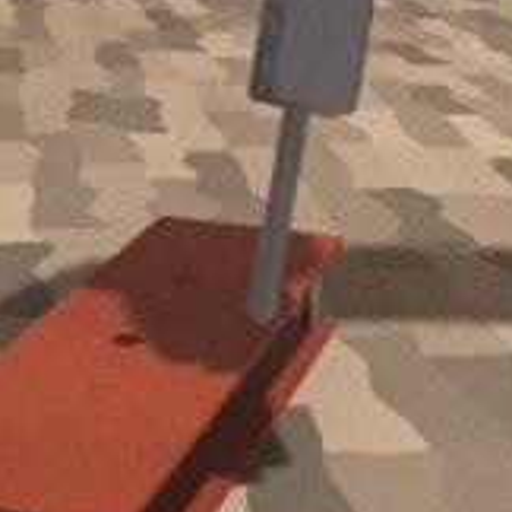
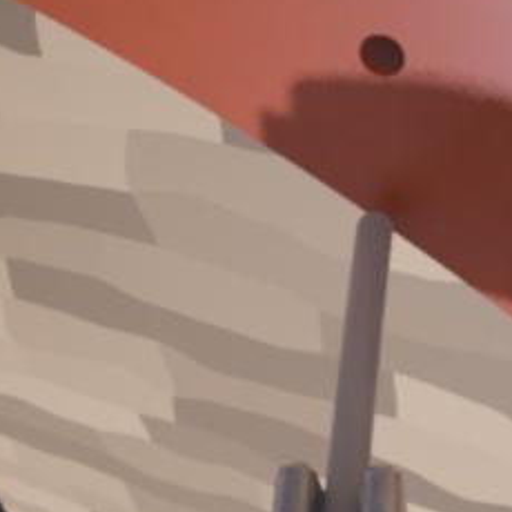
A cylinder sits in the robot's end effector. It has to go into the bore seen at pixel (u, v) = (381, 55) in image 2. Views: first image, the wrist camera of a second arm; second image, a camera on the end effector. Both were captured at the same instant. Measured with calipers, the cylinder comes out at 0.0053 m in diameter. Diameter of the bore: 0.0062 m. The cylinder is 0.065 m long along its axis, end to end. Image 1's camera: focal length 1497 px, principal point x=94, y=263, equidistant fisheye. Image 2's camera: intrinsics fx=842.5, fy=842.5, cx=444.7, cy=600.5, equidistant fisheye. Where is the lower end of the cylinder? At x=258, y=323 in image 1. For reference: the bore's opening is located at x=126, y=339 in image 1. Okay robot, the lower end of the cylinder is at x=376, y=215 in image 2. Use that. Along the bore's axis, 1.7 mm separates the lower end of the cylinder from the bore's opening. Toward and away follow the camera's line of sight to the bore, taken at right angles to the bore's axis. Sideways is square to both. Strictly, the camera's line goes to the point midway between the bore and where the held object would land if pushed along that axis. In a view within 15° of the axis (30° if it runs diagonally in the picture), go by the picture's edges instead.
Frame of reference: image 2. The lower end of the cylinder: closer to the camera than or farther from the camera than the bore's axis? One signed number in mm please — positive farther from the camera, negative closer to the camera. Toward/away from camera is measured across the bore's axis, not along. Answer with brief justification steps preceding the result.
Image 2: tip at x=376, y=215, bore at x=381, y=55
Image 1: tip at x=258, y=323, bore at x=126, y=339
Let g be the gap along the axis, d the offset away from image 2's camera, and s the offset to the right in image 2
s ≈ 13.0 mm
In image 2 it looks 17.7 mm out along the axis: 0.57 g + 0.82 d - 0.08 s = 17.7
In image 1 it looks 3.0 mm out along the axis: 0.93 g - 0.14 d + 0.35 s = 3.0
Solving: g = 1.6 mm, d = 21.7 mm
So: +21.7

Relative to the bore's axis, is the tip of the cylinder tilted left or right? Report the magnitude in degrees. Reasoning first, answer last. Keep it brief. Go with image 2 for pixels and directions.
Tip at x=376, y=215
30 mm back along its center line: x=355, y=400
If it were straight, that would be at x=280, y=358
The difference has a component of 87.3 px right
At about 7.96 px/mm, that's 87.3 / 7.96 = 11.0 mm
Its tail end leans asin(11.0 / 30) = 22° that way, so its tip points left
So: left, 22 degrees

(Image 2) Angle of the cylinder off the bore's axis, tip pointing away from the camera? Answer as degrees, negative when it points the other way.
-3
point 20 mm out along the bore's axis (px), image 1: x=127, y=238
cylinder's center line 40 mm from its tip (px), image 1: x=295, y=116
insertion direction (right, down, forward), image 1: [0.01, 0.94, 0.33]
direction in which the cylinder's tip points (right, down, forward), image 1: [-0.18, 0.98, 0.01]
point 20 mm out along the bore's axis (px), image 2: x=309, y=132
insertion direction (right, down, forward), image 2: [0.34, -0.84, 0.43]
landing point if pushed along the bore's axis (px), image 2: x=380, y=208
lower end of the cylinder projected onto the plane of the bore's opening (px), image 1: x=258, y=332
